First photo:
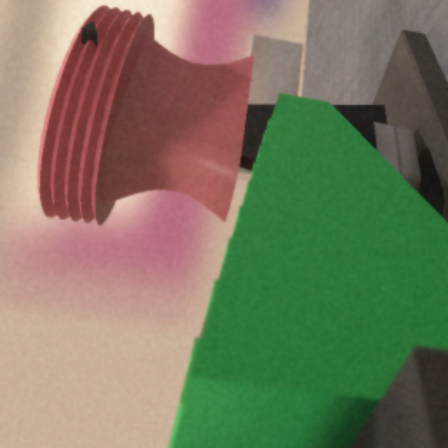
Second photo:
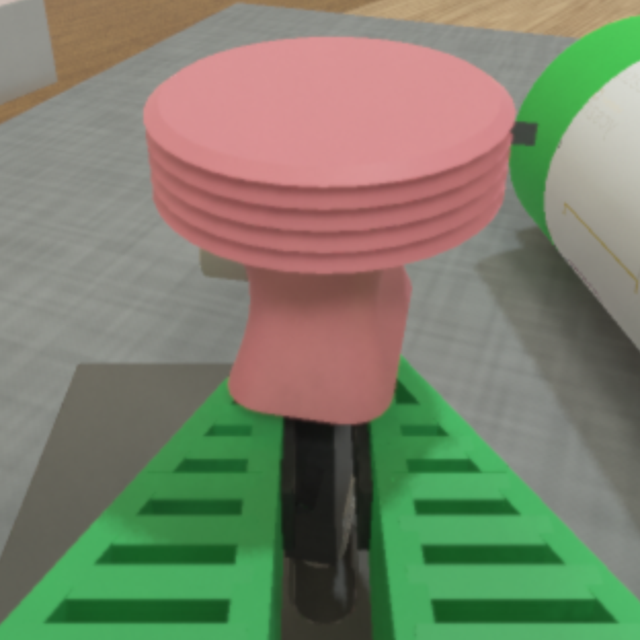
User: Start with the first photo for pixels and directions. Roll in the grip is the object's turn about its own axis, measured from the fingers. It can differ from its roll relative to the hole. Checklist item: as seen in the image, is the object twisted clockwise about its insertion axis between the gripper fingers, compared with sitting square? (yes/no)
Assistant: Yes

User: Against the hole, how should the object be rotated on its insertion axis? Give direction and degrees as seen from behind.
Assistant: Anticlockwise 12°

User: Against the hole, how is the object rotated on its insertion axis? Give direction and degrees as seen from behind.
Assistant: Clockwise 12°

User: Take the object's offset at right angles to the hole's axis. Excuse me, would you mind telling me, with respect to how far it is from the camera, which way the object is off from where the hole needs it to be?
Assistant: Too far from the camera

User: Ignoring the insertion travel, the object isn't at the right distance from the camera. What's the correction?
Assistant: Bring it closer to the camera.

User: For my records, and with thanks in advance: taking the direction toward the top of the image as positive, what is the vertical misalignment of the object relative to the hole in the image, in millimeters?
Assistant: +4.1 mm

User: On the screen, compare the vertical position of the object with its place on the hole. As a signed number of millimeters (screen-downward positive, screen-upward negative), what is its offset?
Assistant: -4.1 mm
